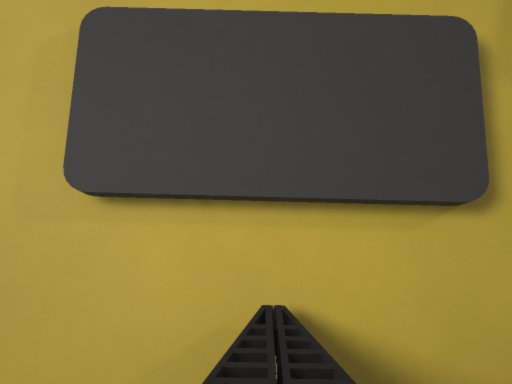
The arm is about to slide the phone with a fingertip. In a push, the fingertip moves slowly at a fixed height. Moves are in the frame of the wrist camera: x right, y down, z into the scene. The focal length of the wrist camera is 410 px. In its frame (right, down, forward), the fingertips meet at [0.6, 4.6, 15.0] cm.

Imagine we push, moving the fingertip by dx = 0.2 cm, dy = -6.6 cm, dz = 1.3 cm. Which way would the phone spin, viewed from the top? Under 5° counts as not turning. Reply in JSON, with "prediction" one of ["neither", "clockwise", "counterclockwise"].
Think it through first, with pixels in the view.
The push goes from [272, 317] to [276, 141].
In the view, it goes mostly up.
The center of mass is at [276, 104].
The push's line passes through the center of mass.
Pushing up, through the center of mass, slides it with almost no turn.
Answer: {"prediction": "neither"}

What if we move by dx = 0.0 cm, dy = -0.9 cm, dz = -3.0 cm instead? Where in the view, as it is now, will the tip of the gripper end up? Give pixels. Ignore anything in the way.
[277, 318]

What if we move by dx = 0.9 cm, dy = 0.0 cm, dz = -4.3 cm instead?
[313, 368]
